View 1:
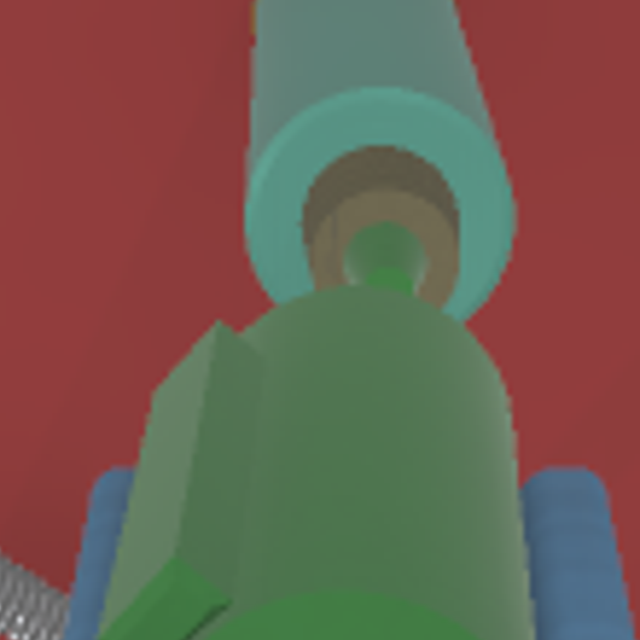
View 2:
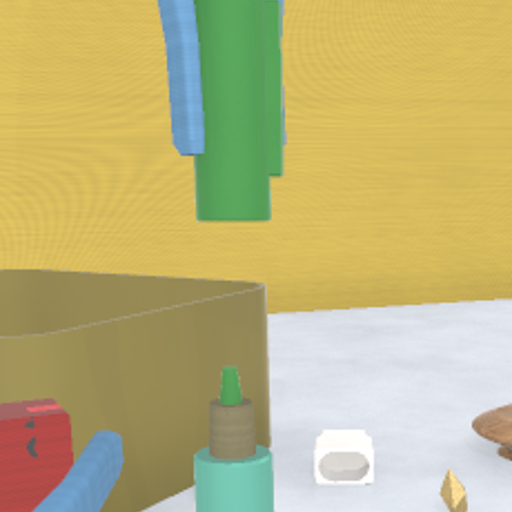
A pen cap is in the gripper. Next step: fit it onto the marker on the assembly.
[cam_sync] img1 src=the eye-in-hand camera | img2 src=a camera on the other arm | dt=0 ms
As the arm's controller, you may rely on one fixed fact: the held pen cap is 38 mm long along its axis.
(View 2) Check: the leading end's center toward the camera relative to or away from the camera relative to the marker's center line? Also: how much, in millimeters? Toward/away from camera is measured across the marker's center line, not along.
away, 1 mm
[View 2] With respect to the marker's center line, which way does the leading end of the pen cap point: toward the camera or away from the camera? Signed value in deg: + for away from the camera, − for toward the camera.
-3
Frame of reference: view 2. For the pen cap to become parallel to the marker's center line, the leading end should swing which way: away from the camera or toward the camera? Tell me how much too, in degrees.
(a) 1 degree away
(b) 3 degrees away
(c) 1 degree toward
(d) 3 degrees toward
b
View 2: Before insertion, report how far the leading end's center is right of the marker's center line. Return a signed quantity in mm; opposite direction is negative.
2
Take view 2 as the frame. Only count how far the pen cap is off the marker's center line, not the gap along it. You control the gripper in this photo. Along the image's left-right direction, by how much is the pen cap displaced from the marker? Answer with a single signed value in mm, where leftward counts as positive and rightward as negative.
-2 mm
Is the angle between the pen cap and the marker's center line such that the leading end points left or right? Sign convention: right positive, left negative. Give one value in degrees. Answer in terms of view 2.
0
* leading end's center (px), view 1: (356, 434)
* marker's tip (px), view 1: (388, 291)
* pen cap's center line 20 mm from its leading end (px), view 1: (350, 595)
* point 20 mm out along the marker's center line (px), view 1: (401, 394)
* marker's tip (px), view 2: (229, 367)
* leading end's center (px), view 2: (233, 221)
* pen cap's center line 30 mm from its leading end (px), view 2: (228, 42)
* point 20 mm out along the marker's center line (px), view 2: (225, 257)
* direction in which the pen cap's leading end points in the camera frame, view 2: [0.00, 0.98, 0.22]
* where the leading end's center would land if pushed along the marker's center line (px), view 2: (239, 365)
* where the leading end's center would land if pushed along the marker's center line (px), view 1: (346, 293)
